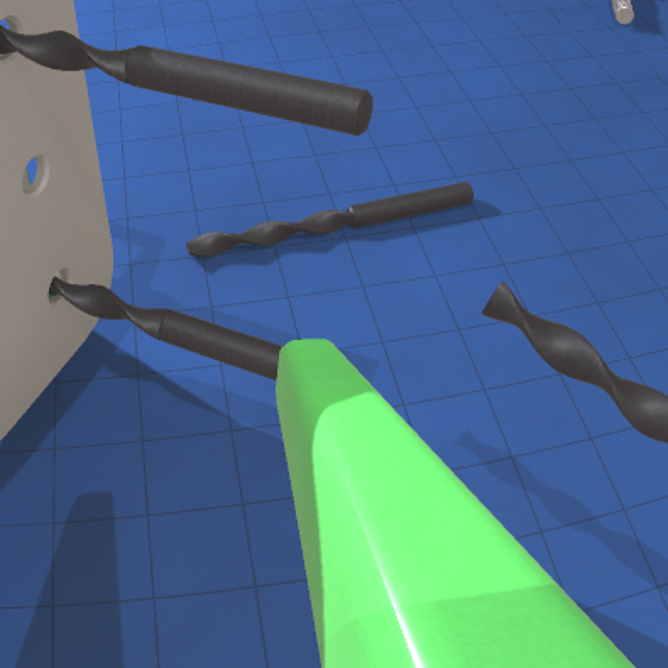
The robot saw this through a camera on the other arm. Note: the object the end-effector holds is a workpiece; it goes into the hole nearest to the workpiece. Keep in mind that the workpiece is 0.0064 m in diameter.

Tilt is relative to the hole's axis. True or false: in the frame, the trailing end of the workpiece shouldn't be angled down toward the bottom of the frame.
True
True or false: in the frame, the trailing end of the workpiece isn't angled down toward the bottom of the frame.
False
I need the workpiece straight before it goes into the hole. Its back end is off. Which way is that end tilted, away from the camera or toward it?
Toward the camera.
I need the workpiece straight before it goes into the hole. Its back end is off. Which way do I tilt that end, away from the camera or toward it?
Away from the camera.
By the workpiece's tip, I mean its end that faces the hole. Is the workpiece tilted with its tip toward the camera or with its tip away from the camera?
It's tilted 5° with its tip away from the camera.
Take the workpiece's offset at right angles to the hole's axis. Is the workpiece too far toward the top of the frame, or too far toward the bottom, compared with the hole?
Too far toward the top
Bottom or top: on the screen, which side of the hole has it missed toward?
top
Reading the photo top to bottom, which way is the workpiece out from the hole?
Toward the top
